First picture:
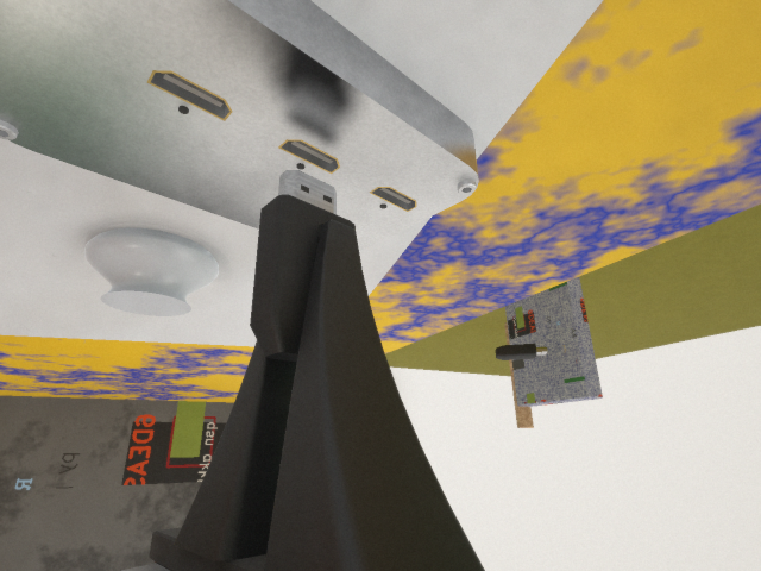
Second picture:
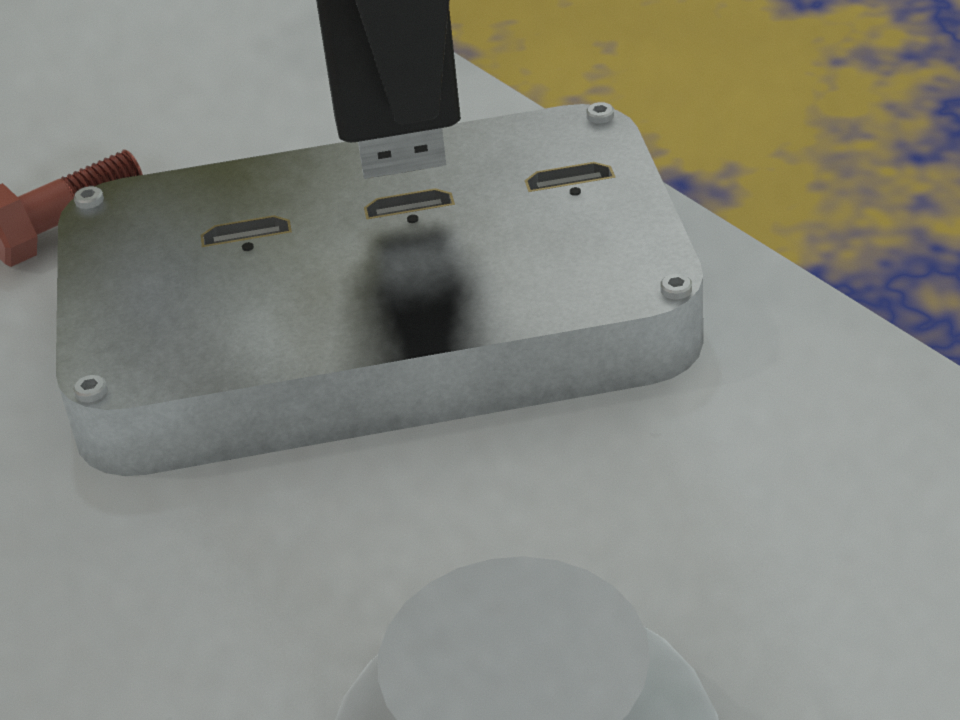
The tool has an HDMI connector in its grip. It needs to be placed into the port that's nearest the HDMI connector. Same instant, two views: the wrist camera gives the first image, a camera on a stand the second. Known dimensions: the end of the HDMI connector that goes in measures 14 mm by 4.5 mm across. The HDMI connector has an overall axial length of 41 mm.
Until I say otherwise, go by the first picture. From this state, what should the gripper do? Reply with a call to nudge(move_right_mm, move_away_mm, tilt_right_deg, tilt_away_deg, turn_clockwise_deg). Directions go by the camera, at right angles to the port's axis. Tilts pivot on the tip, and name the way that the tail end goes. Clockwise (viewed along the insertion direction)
nudge(0.0, 0.0, 0, 0, 0)
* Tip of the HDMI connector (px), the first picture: (311, 182)
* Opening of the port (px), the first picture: (312, 155)
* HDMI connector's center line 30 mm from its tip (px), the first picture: (305, 305)
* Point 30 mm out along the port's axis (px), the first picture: (307, 271)
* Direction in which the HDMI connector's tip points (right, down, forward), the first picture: [-0.02, -0.93, 0.36]
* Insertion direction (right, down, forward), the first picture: [-0.02, -0.93, 0.36]
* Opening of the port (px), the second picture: (408, 202)
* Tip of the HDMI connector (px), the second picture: (403, 166)
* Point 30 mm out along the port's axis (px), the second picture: (388, 49)
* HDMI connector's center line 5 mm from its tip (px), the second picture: (400, 141)
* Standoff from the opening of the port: 8 mm
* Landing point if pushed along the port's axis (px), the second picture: (408, 202)
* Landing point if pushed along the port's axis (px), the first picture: (312, 155)
